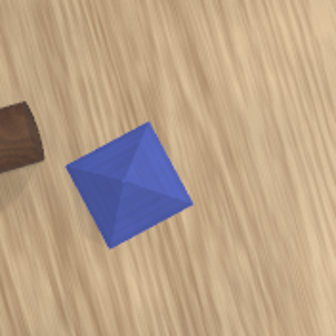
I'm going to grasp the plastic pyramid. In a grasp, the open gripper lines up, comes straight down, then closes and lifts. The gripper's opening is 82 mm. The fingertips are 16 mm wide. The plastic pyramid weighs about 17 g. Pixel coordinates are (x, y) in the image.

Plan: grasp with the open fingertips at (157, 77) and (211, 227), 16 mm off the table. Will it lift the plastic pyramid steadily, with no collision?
No
